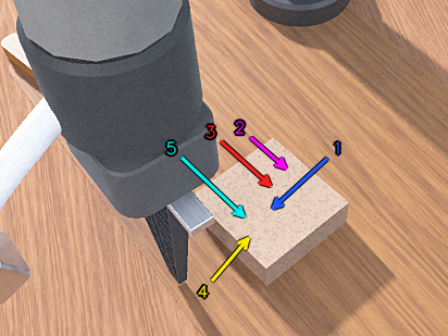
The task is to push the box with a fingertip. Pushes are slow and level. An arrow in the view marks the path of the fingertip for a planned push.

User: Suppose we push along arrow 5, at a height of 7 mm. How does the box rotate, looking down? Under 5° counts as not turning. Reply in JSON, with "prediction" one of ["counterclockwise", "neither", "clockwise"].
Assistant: {"prediction": "counterclockwise"}
